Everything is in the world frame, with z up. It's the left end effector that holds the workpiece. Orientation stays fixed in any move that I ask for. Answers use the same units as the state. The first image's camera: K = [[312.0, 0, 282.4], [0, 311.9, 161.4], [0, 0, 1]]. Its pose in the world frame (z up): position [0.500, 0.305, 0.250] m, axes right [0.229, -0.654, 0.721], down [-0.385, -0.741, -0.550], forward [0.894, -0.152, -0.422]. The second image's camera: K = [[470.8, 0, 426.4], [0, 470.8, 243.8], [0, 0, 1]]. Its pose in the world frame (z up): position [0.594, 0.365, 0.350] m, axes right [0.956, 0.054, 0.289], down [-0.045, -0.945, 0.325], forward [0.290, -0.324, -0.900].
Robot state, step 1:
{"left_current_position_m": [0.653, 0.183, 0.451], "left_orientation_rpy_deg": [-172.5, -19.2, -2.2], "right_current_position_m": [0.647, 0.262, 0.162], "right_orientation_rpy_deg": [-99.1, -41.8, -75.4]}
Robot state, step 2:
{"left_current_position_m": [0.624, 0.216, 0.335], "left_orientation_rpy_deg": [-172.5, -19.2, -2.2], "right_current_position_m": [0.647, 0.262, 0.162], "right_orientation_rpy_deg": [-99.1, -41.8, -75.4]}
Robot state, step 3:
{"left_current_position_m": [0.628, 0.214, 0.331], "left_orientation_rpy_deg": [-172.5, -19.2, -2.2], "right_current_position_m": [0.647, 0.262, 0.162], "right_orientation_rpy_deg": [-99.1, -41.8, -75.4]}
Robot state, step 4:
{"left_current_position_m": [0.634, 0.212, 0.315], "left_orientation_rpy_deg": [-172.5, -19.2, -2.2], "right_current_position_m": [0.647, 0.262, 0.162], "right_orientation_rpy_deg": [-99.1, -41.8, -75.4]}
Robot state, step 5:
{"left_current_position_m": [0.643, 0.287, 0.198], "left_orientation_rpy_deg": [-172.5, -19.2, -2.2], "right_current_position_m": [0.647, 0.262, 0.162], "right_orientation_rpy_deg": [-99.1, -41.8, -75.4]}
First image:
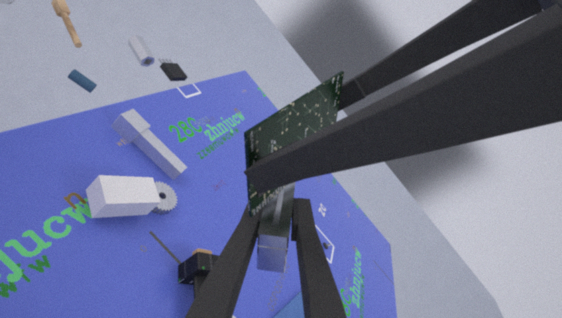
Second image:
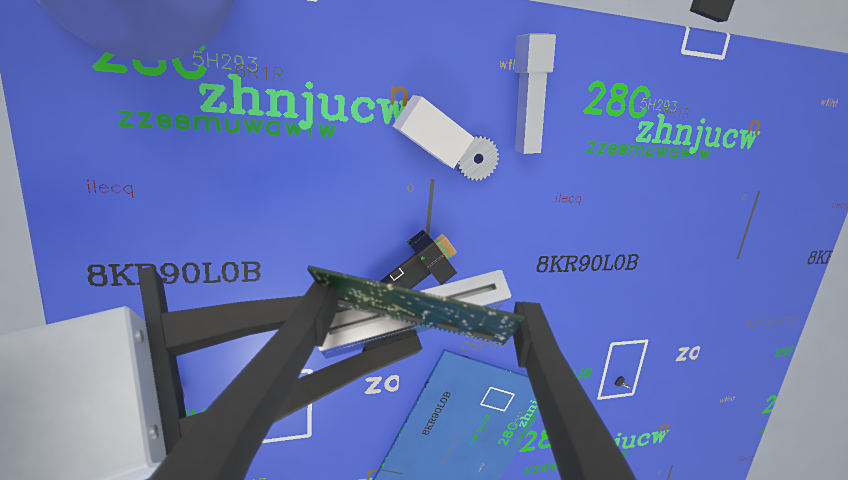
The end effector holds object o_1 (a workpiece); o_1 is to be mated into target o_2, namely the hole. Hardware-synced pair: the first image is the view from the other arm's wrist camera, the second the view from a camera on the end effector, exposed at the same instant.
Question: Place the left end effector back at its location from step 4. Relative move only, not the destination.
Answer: [-0.009, -0.075, 0.117]
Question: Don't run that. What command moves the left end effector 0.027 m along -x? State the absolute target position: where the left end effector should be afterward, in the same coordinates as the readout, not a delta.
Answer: [0.616, 0.287, 0.198]
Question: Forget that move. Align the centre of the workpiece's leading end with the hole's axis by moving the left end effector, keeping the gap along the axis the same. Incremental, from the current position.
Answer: [0.001, 0.005, -0.005]
